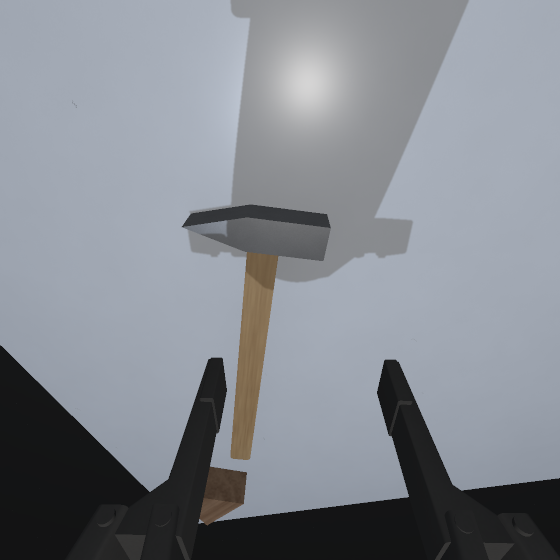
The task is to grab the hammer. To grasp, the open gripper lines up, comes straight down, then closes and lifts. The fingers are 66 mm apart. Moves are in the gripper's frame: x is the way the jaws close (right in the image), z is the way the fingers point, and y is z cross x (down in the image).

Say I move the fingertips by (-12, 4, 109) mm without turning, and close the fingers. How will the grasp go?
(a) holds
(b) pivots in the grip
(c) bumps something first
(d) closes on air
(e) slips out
a

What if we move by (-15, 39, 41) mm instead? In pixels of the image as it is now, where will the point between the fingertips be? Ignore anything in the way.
(272, 367)

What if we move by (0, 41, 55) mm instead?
(297, 353)
